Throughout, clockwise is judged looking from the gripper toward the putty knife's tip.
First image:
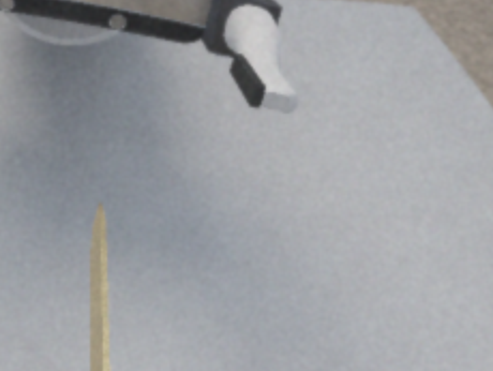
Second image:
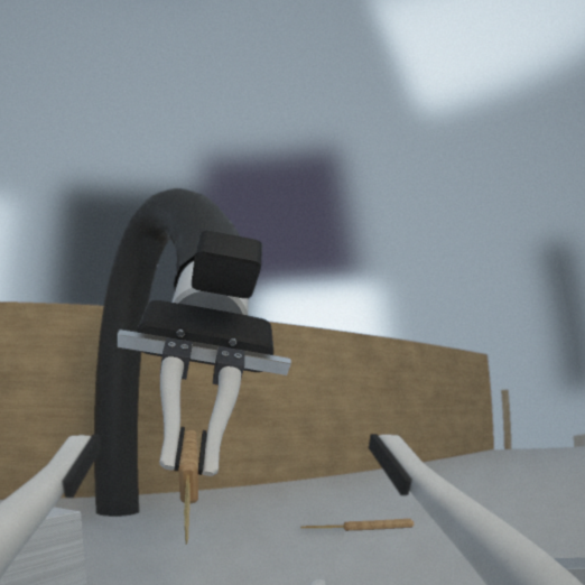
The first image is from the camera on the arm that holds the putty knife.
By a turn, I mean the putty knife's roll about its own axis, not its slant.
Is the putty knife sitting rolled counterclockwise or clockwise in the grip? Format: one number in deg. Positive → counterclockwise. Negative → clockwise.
-11
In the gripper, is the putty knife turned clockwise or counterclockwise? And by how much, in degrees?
Clockwise, 11°
